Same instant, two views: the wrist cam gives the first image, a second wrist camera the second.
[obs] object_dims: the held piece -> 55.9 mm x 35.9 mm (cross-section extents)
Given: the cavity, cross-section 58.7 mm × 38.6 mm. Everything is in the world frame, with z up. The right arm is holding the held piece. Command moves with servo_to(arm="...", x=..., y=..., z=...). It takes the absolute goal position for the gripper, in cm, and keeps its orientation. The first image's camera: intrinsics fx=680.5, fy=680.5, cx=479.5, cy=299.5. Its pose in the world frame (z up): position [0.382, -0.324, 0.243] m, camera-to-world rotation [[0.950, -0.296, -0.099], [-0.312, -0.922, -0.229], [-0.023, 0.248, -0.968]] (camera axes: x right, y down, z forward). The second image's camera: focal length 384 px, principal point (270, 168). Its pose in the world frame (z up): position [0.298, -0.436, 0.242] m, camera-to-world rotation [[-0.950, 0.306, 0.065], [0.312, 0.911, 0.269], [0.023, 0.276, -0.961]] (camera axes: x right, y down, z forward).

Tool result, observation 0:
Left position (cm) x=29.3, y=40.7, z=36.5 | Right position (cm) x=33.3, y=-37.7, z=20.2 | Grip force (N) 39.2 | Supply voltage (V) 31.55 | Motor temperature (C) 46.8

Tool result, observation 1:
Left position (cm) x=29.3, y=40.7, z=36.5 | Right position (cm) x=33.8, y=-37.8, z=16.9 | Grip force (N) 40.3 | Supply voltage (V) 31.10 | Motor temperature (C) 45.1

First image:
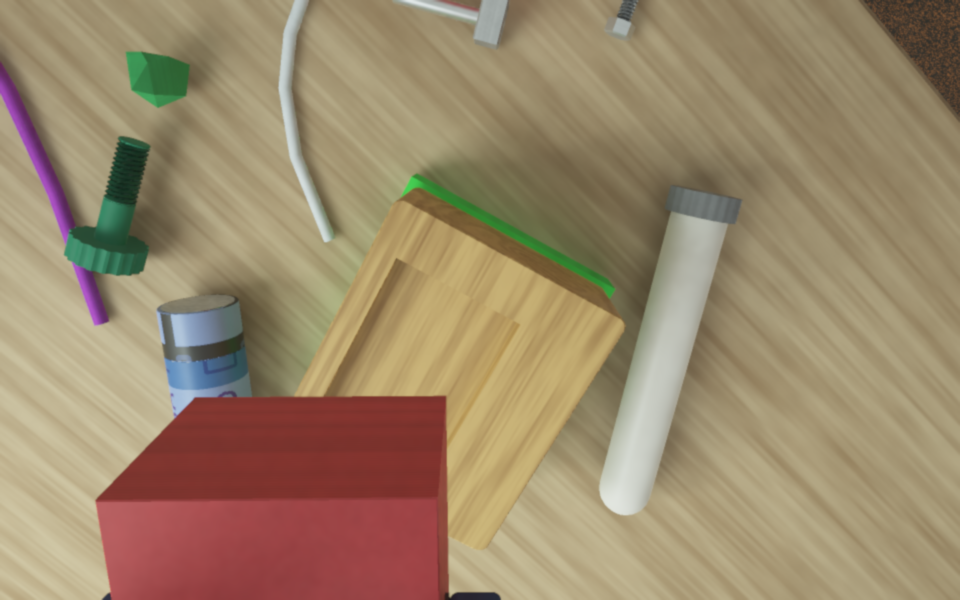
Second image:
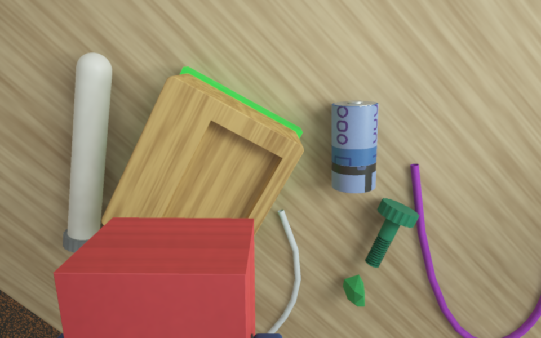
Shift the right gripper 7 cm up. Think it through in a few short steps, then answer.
Now at x=33.8, y=-37.8, z=16.9
Move by x=0.0, y=0.0, z=7.0
x: 33.8 + 0.0 = 33.8
y: -37.8 + 0.0 = -37.8
z: 16.9 + 7.0 = 23.9
=> servo_to(arm="right", x=33.8, y=-37.8, z=23.9)
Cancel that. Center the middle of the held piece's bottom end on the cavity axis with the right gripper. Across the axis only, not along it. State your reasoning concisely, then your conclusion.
Now at x=33.8, y=-37.8, z=16.9
Move by x=0.0, y=-0.4, z=0.0
x: 33.8 + 0.0 = 33.8
y: -37.8 - 0.4 = -38.2
z: 16.9 + 0.0 = 16.9
=> servo_to(arm="right", x=33.8, y=-38.2, z=16.9)
